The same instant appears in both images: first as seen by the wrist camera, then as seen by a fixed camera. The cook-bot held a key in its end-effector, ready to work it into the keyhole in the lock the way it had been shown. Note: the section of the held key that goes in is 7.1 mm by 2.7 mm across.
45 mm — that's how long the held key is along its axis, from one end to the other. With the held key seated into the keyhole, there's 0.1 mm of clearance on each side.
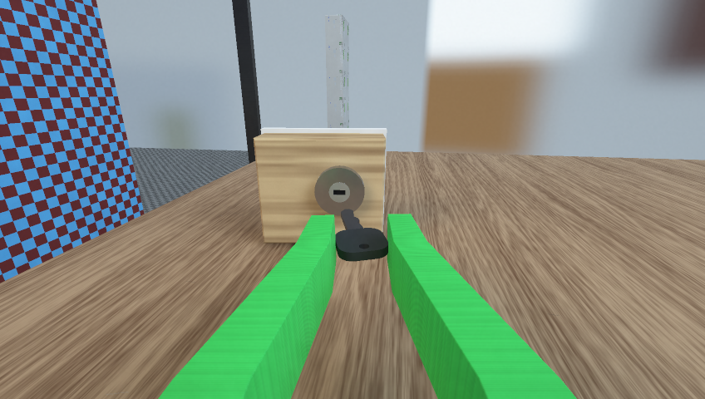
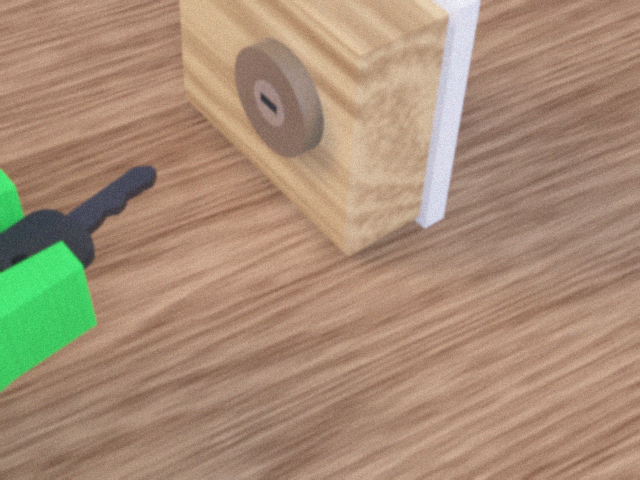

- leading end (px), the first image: (346,211)
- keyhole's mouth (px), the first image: (339,192)
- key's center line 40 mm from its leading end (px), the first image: (363,249)
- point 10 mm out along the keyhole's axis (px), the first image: (338,197)
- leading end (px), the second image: (153,171)
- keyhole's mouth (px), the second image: (268,103)
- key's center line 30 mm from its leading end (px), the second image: (58,240)
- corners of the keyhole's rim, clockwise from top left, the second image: (260,91), (277,106), (277,115), (260,100)
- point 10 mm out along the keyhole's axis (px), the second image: (237,118)
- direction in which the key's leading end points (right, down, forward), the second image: [0.66, -0.55, 0.51]
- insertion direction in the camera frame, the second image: [0.79, -0.43, 0.43]
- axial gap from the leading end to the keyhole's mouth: 38.9 mm
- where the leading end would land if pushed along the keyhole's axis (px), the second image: (282,109)
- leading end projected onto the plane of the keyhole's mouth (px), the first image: (349,188)
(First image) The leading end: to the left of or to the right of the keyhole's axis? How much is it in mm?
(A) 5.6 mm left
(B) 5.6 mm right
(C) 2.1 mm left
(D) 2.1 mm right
B
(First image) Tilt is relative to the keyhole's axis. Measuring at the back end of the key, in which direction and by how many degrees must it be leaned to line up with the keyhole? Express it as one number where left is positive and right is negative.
+11°
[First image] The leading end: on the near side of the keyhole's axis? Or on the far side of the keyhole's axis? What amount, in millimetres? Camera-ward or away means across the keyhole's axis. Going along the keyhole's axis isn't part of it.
near side, 3.1 mm
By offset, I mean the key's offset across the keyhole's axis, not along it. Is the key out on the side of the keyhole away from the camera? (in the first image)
No
